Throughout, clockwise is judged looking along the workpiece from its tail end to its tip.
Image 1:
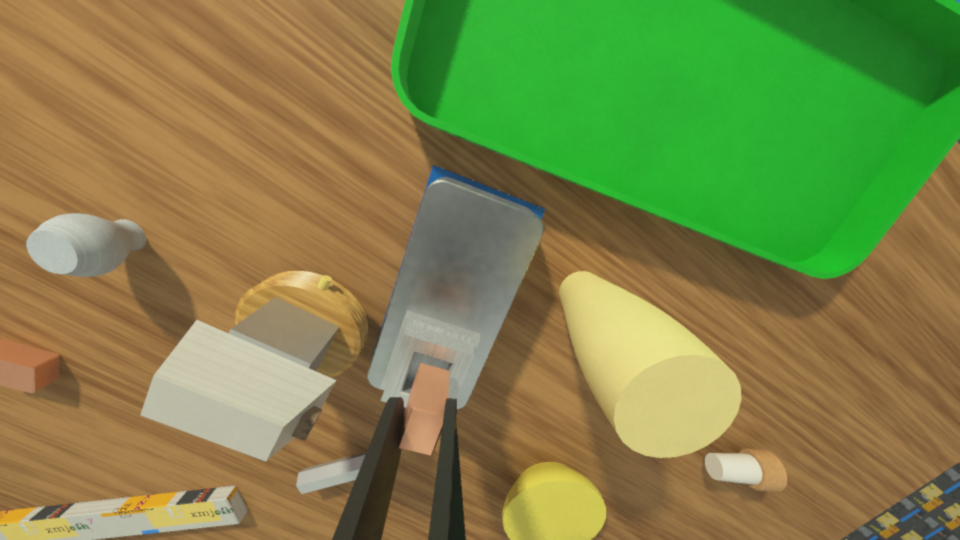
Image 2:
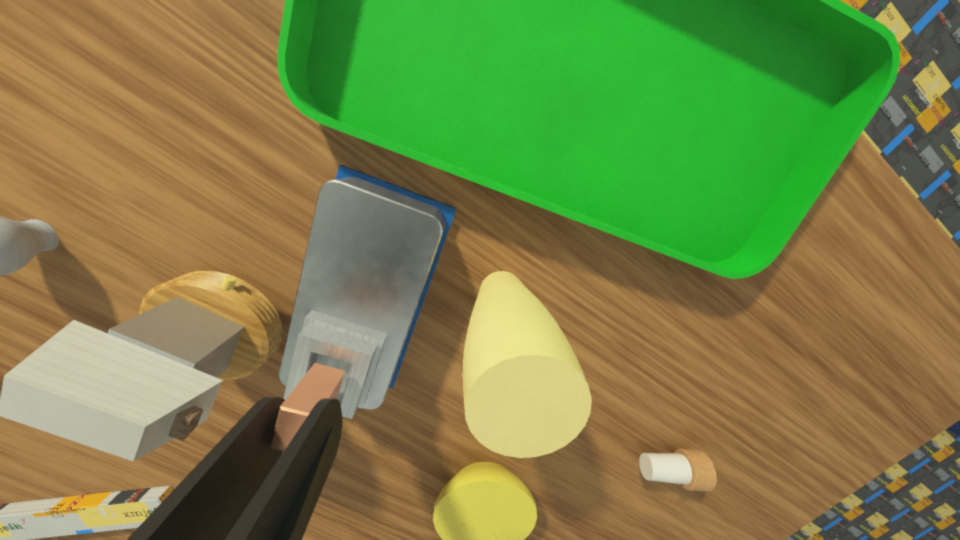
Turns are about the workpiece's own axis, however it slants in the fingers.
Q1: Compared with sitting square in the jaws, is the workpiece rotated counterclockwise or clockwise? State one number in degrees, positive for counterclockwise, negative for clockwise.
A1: -17.4
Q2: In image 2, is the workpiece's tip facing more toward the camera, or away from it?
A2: away
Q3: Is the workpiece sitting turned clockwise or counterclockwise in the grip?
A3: clockwise
